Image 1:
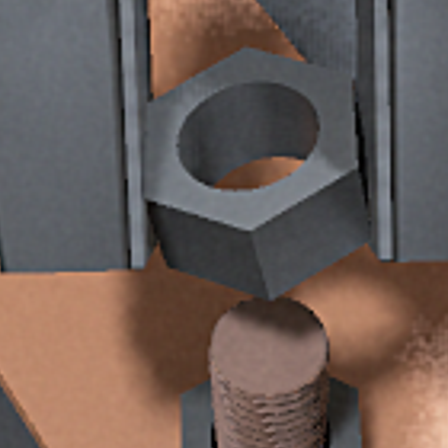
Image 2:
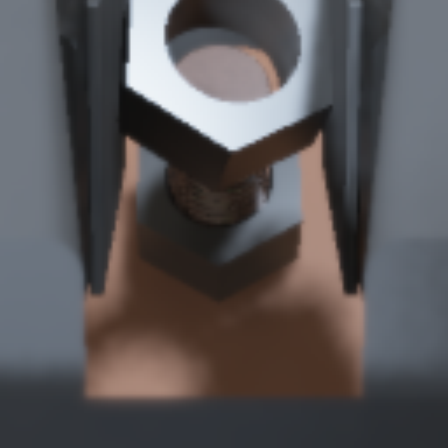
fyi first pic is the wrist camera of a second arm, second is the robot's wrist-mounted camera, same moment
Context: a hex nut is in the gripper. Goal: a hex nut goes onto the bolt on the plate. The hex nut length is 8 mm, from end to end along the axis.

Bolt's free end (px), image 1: [269, 343]
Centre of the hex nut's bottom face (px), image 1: [268, 209]
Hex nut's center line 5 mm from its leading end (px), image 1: [256, 166]
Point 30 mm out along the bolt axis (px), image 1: [264, 111]
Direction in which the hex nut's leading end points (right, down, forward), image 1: [0.18, 0.55, 0.82]
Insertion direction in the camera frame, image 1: [0.01, 0.47, 0.88]
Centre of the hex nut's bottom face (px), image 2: [215, 86]
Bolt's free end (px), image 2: [218, 89]
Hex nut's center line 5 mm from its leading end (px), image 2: [225, 59]
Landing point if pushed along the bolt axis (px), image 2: [215, 148]
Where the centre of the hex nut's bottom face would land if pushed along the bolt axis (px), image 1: [269, 281]
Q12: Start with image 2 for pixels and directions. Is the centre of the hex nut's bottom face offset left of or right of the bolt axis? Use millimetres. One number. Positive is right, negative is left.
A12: -0.3
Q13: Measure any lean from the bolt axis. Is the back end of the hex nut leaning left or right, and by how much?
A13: Right, 10°
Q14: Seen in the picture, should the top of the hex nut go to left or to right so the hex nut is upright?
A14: left
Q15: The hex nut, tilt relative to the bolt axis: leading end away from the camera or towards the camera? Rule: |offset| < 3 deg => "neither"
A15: Away
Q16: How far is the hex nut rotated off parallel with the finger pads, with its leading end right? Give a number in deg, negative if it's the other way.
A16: -10
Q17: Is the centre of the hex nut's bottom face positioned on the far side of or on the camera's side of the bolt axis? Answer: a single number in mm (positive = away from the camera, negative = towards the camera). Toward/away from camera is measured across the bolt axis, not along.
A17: -6.0
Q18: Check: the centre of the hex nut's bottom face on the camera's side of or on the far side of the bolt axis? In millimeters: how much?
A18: 6.0 mm to the camera's side
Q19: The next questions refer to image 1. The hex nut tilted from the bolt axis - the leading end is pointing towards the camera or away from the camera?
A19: Towards
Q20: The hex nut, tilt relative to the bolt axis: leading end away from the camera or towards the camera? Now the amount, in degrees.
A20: 6 deg towards
